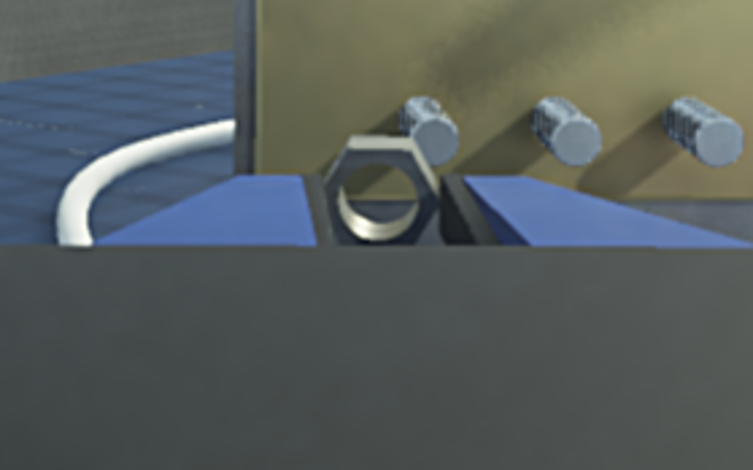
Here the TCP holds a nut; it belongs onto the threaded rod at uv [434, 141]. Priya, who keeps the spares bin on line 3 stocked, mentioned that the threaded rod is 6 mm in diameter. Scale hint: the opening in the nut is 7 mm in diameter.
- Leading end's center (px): (380, 187)
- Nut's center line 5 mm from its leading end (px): (378, 201)
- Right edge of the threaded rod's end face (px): (459, 142)
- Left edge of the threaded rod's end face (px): (409, 141)
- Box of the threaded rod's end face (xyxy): [410, 117, 458, 166]
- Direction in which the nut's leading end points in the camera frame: [0.12, -0.24, 0.96]
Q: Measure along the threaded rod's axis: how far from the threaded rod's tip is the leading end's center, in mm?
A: Unclear when looking along the axis: about 40 to 61 mm. A side view would settle it.
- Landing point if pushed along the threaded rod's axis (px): (353, 113)
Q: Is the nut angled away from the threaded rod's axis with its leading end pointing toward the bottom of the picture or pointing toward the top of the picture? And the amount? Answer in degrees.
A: Up, 3°
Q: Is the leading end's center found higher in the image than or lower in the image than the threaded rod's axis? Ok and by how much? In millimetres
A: Higher, 3.4 mm
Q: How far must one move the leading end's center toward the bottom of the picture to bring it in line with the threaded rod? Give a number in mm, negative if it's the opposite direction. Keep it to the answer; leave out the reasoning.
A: 3.4
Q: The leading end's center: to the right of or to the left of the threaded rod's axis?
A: Left
